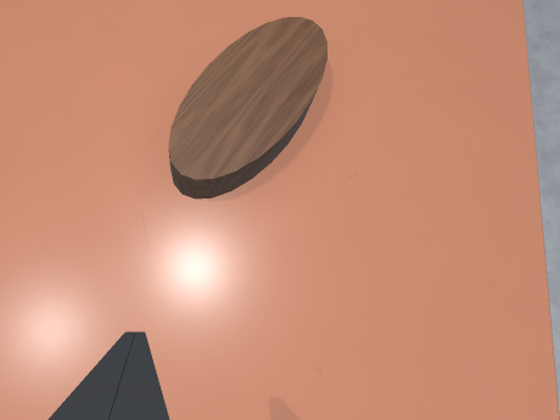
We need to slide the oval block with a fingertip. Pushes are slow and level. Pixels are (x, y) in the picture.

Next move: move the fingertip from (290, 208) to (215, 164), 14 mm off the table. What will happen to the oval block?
It slides, and turns clockwise by about 15° (seen from above).
